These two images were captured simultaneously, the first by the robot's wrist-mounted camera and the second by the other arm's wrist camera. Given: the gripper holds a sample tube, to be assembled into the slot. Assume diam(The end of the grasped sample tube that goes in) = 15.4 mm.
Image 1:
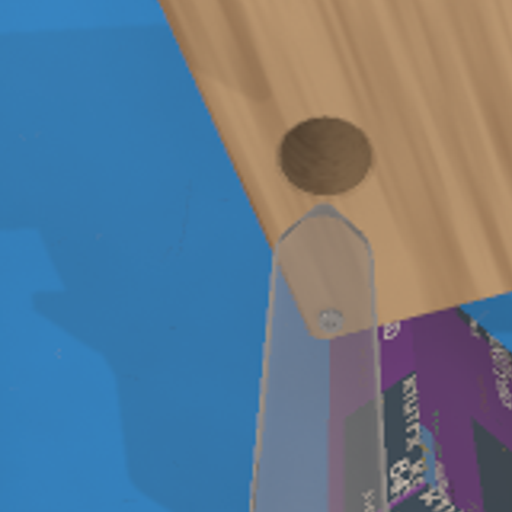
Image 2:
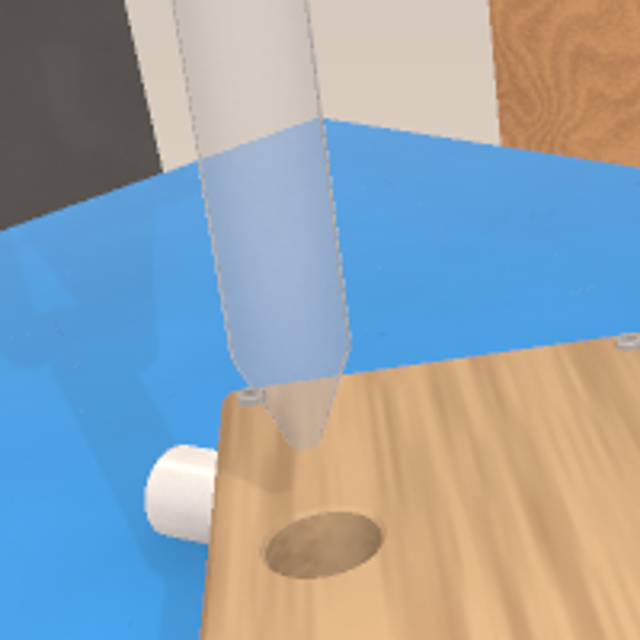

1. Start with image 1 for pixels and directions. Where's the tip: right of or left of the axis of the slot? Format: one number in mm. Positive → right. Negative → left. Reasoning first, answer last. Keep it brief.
Tip at x=323, y=212, slot at x=325, y=159
Gap along the axis ≈ 16.1 mm
Pushed straight in, it lands at x=325, y=159
Its miss has a component of 0.0 px left
Scale that way ≈ 5.63 px/mm
Offset = 0.0 / 5.63 = 0.0 mm
So: 0.0
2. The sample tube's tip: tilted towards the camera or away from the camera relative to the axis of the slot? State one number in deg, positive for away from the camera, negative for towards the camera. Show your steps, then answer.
If it were straight, the sample tube would be seen about 35° from end-on
It's seen about 31° from end-on
Its tail end leans 35 - 31 = 4° towards the camera, so its tip points away from the camera
So: 4
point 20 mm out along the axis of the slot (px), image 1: x=323, y=226
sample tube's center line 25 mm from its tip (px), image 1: x=322, y=303
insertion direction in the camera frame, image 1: [0.02, -0.44, 0.90]
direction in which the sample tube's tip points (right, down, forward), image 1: [0.01, -0.37, 0.93]
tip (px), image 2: x=305, y=443
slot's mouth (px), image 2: x=323, y=540
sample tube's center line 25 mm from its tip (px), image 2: x=279, y=269
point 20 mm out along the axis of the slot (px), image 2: x=300, y=418
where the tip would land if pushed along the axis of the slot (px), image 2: x=323, y=540
